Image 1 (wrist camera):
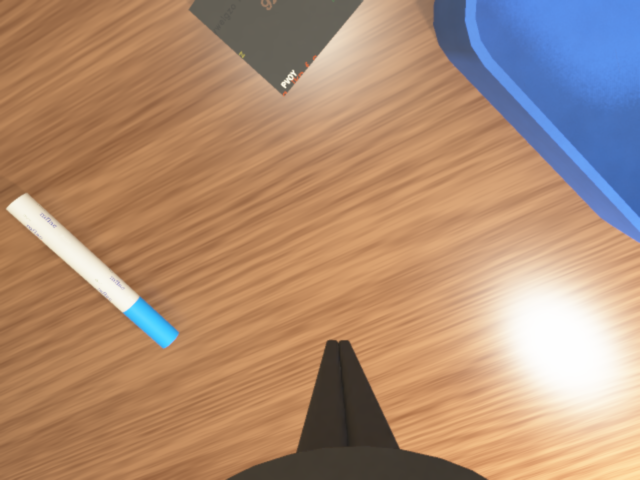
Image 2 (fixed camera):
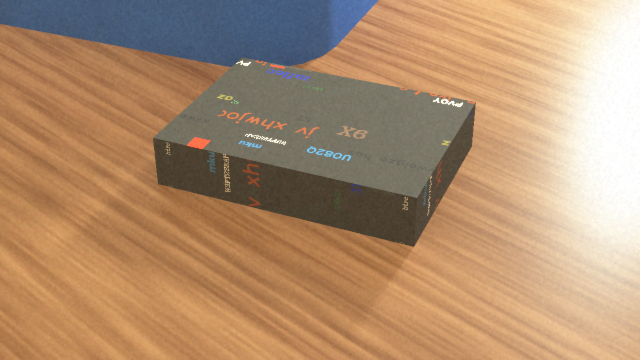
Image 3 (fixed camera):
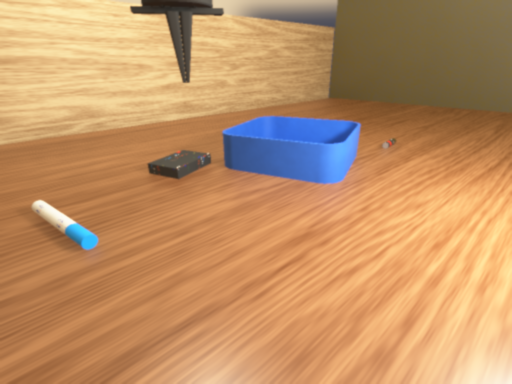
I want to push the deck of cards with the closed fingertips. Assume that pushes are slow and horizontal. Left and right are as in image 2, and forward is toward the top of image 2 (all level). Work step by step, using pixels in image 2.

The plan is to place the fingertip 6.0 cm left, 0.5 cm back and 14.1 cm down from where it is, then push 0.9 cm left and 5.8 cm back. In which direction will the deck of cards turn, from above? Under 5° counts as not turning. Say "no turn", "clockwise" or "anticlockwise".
Center of mass: (319, 142)
Path: (463, 61) to (457, 134)
Looking along the push, its line passes 4.9 cm left of the center of mass.
Pushing on the left turns it clockwise.
Answer: clockwise
